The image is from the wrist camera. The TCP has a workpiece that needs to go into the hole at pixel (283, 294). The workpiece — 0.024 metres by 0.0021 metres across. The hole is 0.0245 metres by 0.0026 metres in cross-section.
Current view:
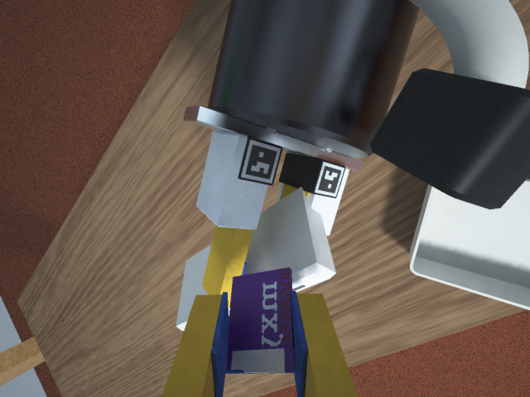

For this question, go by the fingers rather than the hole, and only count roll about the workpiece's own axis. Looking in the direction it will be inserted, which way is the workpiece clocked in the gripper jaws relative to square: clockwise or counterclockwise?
Counterclockwise

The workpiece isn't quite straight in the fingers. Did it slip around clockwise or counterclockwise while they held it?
It slipped around counterclockwise, 27 degrees.

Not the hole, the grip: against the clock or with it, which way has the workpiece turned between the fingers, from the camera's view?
against

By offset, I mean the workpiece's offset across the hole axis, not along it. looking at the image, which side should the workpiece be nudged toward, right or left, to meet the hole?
right

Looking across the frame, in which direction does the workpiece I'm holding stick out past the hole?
To the left.

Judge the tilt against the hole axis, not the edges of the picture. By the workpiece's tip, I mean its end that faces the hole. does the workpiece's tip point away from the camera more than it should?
no

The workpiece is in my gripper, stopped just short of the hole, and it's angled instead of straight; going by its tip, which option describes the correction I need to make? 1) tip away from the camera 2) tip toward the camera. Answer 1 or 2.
1

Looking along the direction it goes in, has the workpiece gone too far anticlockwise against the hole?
No

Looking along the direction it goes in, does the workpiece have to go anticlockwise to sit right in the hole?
Yes

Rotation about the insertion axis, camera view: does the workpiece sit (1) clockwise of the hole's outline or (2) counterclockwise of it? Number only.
1

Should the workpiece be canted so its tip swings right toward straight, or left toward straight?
Left

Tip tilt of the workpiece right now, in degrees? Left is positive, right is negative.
-5°

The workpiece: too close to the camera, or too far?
Too close

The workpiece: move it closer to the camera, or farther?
Farther
